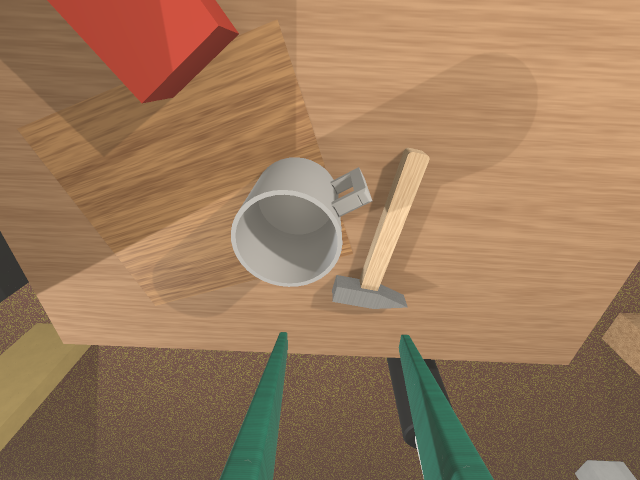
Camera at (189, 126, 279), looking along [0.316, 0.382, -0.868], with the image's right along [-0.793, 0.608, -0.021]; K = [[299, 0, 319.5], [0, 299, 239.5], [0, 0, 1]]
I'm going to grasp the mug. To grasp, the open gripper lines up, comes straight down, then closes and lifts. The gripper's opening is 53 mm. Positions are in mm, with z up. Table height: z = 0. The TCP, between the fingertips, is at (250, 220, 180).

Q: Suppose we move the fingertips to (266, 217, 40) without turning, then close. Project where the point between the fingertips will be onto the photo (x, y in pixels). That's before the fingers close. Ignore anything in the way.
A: (318, 222)

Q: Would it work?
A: Yes.

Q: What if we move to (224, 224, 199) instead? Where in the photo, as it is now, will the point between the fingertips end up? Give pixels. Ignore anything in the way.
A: (405, 355)

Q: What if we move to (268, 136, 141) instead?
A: (211, 197)
